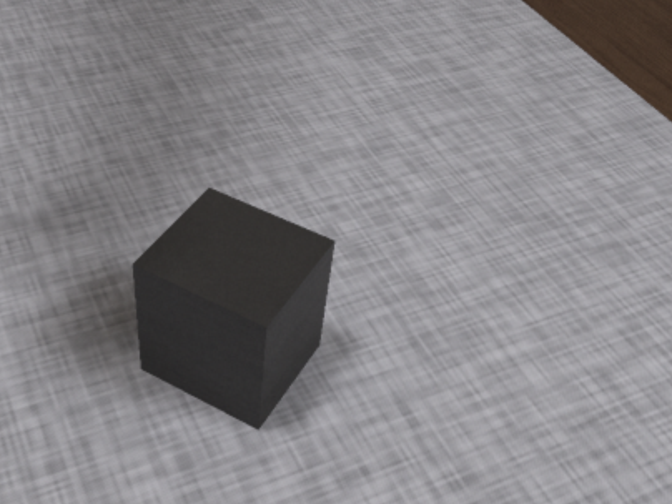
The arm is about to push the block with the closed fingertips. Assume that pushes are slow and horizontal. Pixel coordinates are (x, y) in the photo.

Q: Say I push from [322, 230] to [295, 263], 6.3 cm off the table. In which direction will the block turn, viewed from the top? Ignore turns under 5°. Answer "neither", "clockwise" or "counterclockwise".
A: clockwise
